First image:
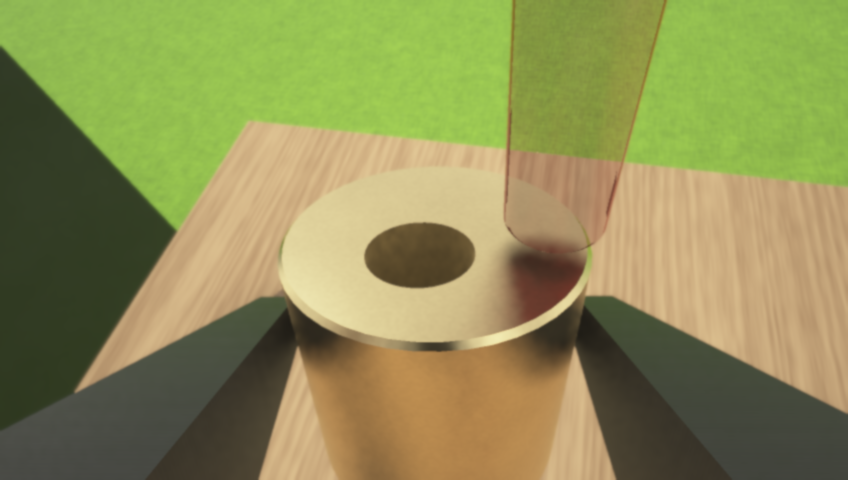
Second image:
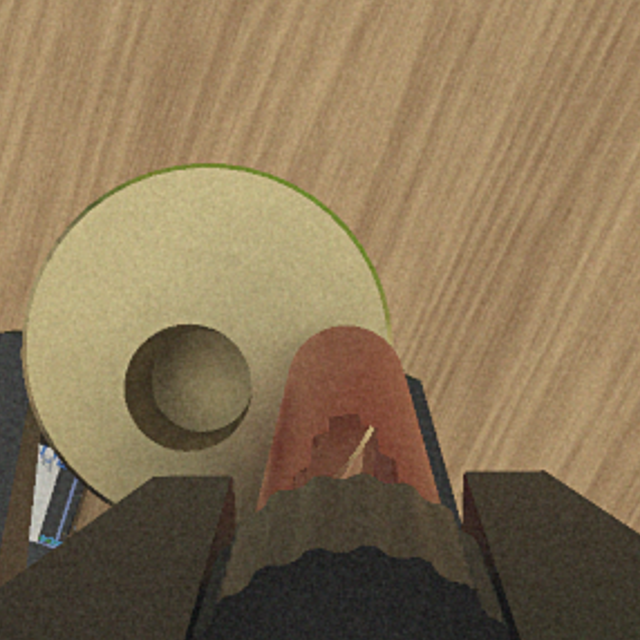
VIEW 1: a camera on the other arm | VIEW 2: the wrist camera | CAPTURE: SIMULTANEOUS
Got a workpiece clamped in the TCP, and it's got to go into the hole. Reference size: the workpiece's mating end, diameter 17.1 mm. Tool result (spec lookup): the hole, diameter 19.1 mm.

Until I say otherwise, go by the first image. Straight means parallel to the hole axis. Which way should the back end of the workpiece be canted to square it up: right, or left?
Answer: It should be canted right.

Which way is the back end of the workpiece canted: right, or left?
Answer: It's canted left.

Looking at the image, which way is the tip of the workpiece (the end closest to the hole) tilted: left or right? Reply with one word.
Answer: right

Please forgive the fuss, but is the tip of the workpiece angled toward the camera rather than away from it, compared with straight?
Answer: No

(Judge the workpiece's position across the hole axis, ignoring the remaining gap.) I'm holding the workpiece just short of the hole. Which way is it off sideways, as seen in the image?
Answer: Right.

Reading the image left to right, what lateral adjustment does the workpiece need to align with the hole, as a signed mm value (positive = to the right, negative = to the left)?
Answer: -22 mm

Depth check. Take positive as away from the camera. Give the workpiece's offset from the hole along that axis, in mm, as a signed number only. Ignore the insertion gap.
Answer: +6

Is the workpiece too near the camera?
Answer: No

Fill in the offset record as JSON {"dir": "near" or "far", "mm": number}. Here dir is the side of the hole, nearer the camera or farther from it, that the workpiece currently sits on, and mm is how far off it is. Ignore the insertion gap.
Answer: {"dir": "far", "mm": 6}
